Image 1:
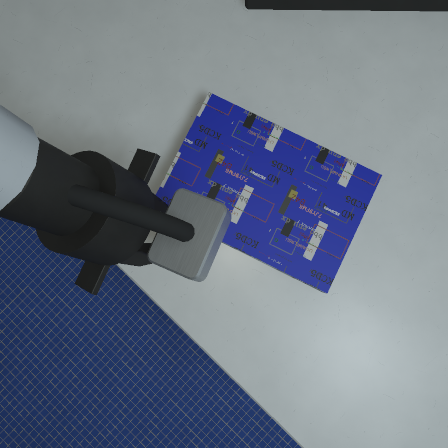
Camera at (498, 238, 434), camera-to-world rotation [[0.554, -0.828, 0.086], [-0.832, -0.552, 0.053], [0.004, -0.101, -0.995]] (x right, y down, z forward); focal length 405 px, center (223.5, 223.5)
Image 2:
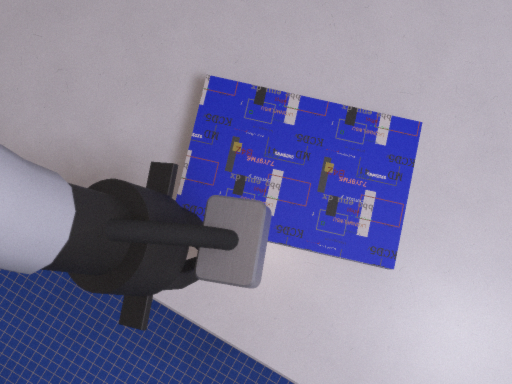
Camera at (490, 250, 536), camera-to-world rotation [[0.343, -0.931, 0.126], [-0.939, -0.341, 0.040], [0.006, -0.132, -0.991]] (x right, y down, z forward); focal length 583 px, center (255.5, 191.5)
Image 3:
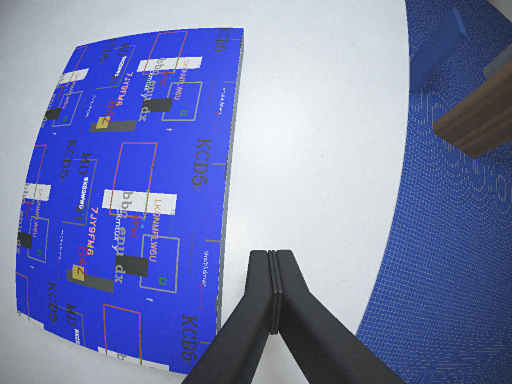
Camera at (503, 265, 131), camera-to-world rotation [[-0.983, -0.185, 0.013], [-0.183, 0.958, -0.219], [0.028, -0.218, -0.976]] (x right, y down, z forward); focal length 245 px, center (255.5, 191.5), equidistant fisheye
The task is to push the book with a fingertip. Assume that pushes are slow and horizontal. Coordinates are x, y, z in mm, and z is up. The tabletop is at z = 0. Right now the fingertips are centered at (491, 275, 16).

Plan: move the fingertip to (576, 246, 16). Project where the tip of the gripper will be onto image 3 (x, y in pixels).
(122, 180)

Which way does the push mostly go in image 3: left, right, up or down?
left

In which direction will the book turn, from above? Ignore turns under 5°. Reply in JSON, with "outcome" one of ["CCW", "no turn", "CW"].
{"outcome": "no turn"}
